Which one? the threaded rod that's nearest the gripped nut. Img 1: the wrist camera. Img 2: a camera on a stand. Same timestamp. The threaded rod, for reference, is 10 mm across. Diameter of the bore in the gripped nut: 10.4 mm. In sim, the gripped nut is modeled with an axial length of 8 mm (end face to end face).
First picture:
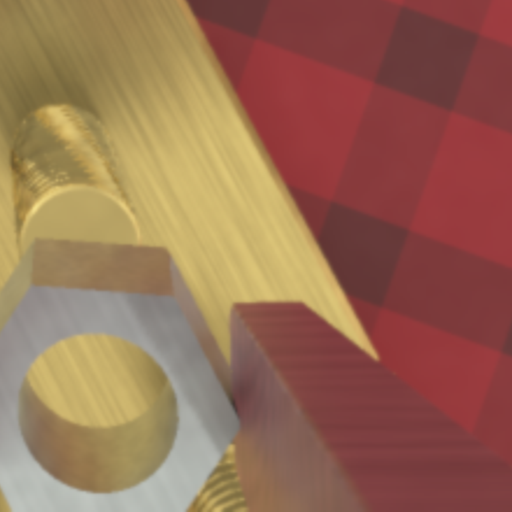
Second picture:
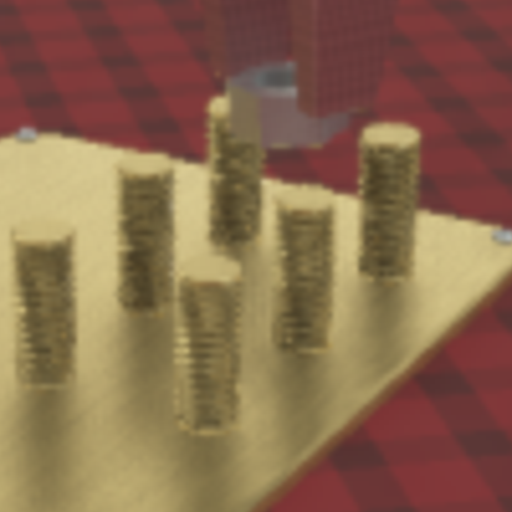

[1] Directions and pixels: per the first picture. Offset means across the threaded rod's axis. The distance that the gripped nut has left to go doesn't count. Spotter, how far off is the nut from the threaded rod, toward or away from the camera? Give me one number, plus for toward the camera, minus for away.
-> -3 mm
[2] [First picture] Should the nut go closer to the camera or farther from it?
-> Closer
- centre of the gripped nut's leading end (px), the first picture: (96, 353)
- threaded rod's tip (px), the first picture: (80, 247)
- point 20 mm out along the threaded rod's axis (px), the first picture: (103, 355)
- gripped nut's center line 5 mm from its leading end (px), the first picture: (97, 387)
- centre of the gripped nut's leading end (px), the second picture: (289, 130)
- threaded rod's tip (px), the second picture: (305, 196)
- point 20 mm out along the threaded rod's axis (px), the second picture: (307, 75)
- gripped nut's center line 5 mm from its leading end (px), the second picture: (287, 99)
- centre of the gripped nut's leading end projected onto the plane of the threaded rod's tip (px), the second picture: (288, 201)
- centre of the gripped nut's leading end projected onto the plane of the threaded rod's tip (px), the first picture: (83, 290)
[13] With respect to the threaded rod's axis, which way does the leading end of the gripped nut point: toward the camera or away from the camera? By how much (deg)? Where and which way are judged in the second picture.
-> 2.4 degrees toward
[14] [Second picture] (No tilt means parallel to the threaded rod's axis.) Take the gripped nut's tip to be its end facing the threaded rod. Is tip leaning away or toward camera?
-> toward
